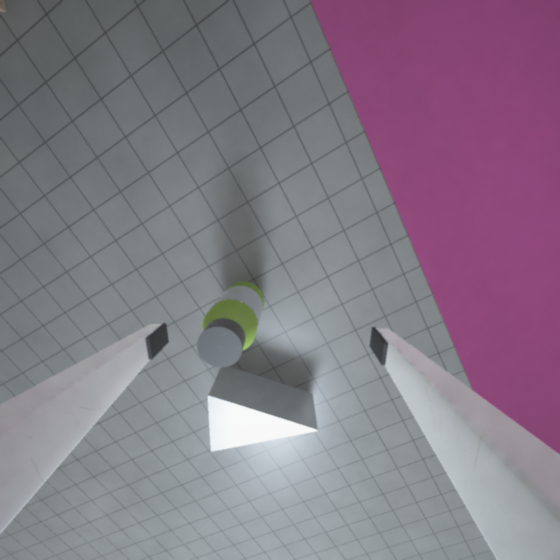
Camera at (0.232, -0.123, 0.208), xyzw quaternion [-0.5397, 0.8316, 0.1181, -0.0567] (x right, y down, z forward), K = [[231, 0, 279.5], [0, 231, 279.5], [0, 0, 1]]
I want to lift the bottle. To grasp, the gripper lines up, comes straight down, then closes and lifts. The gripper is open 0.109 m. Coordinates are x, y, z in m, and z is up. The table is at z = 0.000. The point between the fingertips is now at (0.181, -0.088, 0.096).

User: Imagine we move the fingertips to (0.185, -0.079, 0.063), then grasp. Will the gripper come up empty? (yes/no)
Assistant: yes

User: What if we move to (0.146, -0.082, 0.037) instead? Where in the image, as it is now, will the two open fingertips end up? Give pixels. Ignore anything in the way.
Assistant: (219, 336) and (351, 338)

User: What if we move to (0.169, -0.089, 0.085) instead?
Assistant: (188, 339) and (371, 343)

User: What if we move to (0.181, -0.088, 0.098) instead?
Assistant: (166, 333) and (371, 338)

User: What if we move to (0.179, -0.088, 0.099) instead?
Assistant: (168, 339) and (373, 343)

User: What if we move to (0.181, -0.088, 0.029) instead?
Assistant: (208, 293) and (341, 295)

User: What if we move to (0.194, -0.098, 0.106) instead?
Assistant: (159, 313) and (387, 317)
